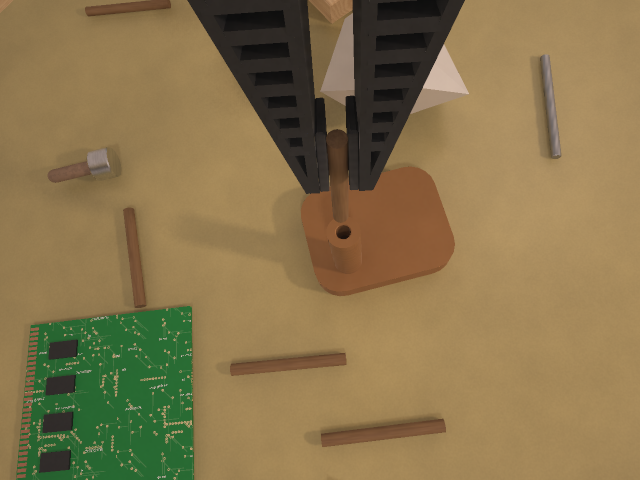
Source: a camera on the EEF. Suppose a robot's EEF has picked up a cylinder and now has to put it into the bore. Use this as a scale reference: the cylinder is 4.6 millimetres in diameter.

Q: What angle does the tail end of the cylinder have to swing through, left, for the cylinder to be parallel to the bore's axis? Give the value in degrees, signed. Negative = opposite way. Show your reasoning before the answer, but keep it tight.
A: Bottom at (340, 215)
30 mm back along its center line: (338, 170)
If it were straight, that would be at (333, 170)
The difference has a component of 5.0 px right
At about 4.17 px/mm, that's 5.0 / 4.17 = 1.2 mm
Its tail end leans asin(1.2 / 30) = 2° that way, so its bottom points left
Answer: +2
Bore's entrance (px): (343, 231)
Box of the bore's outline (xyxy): [335, 224, 350, 238]
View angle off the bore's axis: 19°
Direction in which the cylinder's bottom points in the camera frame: [0.06, 0.31, 0.95]
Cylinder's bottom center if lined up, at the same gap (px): (340, 217)
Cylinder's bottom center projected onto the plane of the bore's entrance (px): (343, 230)
